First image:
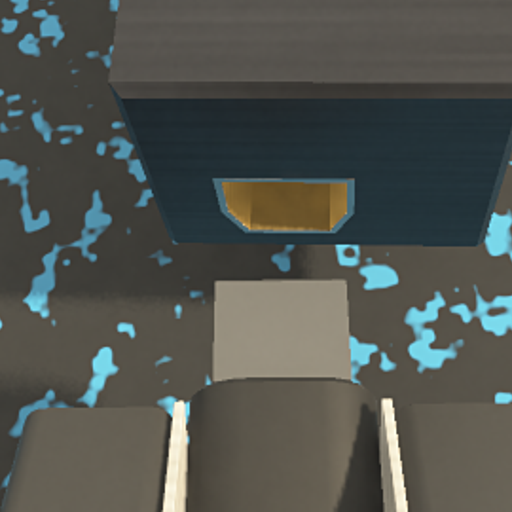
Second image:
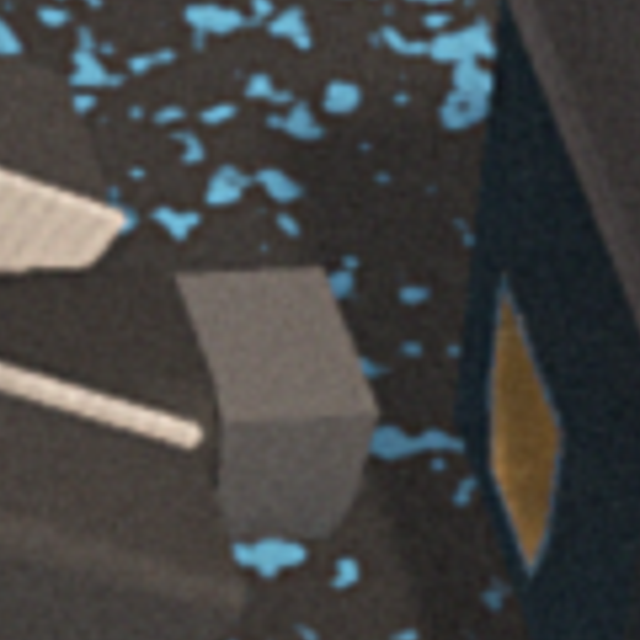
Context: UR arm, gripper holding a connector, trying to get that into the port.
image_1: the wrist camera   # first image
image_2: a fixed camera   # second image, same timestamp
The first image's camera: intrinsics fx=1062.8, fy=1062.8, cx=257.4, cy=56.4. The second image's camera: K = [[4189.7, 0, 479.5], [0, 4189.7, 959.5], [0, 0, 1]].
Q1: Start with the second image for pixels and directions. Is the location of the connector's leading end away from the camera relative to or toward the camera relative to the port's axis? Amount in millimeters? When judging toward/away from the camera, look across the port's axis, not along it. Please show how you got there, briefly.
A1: The second image: tip at (332, 414), port at (521, 439)
The first image: tip at (281, 308), port at (286, 207)
Let g be the gap along the axis, d the offset away from the second image's camera, and s the offset downward in the second image
s ≈ -3.0 mm
In the second image it looks 11.5 mm out along the axis: 0.97 g + 0.25 d = 11.5
In the first image it looks -0.3 mm across the axis (right is positive): -0.66 d + 0.75 s = -0.3
Solving: g = 12.6 mm, d = -3.0 mm
So: 3.0 mm toward
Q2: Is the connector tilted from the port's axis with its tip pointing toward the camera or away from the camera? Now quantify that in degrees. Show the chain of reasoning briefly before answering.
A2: If it were straight, the connector would be seen about 78° from end-on
It's seen about 71° from end-on
Its rear end leans 78 - 71 = 7° toward the camera, so its tip points away from the camera
So: 7 degrees away
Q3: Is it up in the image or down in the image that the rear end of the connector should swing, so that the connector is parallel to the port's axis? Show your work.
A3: Tip at (332, 414)
10 mm back along its center line: (179, 424)
If it were straight, that would be at (175, 433)
The difference has a component of 8.5 px up in the image
At about 16.35 px/mm, that's 8.5 / 16.35 = 0.5 mm
Its rear end leans asin(0.5 / 10) = 3° that way, so its tip points down in the image
So: Down
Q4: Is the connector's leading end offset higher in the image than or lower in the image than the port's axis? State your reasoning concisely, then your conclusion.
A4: Tip at (332, 414), port at (521, 439)
Gap along the axis ≈ 12.7 mm
Pushed straight in, it lands at (527, 390)
Its miss has a component of 47.7 px up in the image
Scale that way ≈ 15.88 px/mm
Offset = 47.7 / 15.88 = 3.0 mm
So: Higher
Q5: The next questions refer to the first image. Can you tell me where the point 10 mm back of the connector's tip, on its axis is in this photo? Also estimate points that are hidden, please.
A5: (282, 406)
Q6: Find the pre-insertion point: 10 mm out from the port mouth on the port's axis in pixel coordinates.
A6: (284, 295)
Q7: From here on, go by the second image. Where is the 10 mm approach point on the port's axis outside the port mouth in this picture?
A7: (369, 458)
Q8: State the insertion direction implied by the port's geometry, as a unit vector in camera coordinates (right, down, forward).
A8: [0.96, -0.15, 0.22]
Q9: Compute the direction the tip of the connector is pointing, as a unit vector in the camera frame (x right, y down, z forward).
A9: [0.93, -0.11, 0.35]
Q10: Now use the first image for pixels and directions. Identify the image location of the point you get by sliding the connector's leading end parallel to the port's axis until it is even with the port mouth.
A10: (284, 191)
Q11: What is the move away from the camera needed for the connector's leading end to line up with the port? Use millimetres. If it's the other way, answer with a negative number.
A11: 4.2
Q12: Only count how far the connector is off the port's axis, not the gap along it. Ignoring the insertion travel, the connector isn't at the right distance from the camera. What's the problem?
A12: It's too close to the camera.
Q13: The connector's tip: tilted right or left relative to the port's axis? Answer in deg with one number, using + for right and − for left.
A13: -3
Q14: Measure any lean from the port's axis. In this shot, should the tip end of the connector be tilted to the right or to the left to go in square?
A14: It should be tilted to the right.
